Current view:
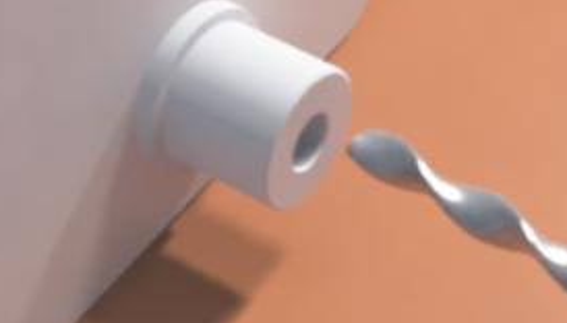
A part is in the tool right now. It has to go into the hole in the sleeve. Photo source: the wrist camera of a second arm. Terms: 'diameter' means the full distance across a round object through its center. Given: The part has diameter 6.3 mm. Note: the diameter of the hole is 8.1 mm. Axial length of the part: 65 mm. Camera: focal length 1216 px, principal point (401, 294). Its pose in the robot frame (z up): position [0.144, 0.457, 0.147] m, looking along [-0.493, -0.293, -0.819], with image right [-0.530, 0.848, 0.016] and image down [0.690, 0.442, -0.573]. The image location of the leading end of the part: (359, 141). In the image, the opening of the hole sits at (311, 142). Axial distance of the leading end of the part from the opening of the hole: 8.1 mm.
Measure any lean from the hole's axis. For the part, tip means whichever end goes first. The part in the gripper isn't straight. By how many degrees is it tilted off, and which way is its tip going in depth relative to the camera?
3°, tip away from the camera
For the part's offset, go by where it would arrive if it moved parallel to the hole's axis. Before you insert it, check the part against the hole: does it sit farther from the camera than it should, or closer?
Closer
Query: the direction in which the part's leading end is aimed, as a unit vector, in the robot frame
[-0.09, -1.00, 0.00]
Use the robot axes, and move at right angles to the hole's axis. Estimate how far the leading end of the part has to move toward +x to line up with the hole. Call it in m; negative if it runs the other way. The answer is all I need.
-0.0001
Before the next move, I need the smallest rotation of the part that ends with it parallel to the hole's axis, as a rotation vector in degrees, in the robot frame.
[0, 0, 5]
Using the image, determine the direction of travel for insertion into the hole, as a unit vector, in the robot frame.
[0.00, -1.00, 0.00]
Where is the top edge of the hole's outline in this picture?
(323, 115)
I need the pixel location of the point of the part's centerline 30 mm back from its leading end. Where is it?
(550, 254)
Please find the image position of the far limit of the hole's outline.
(321, 147)
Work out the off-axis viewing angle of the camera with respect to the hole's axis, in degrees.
66 degrees
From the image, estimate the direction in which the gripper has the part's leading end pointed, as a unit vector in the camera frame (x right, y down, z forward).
[-0.79, -0.50, 0.34]
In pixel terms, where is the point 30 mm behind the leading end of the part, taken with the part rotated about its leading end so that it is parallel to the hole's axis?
(561, 239)
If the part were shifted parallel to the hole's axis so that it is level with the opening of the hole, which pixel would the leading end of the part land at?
(308, 117)
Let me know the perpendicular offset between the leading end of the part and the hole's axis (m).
0.0051 m
